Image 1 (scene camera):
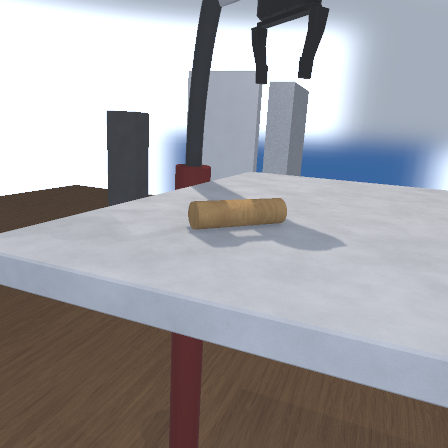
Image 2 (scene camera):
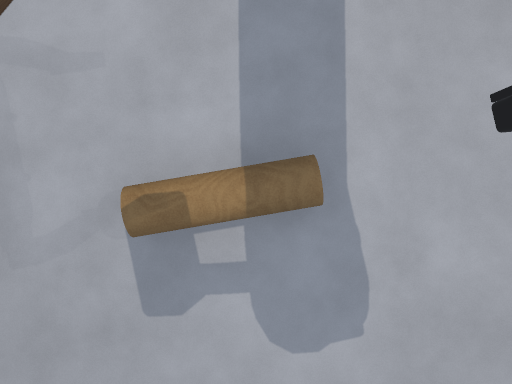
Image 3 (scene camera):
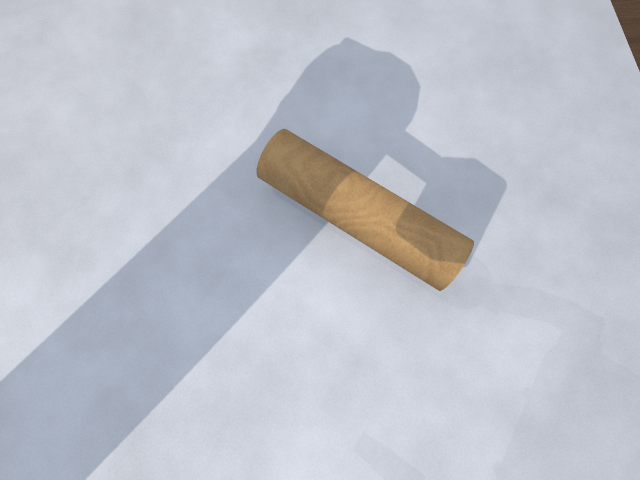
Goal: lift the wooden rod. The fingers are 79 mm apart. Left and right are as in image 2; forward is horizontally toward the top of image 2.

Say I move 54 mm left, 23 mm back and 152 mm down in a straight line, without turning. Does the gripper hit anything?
Yes.
